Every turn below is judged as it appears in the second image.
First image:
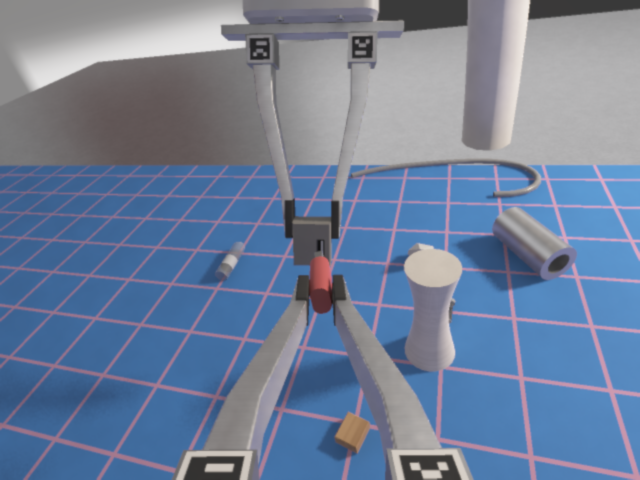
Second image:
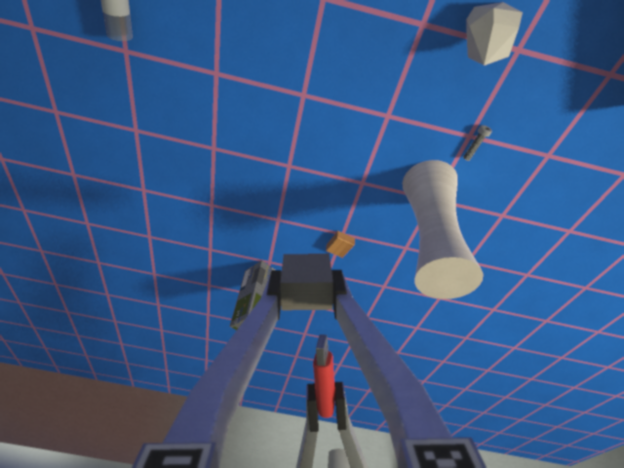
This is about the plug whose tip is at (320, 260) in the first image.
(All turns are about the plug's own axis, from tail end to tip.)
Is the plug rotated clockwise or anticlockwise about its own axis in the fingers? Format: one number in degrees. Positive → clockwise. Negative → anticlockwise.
12
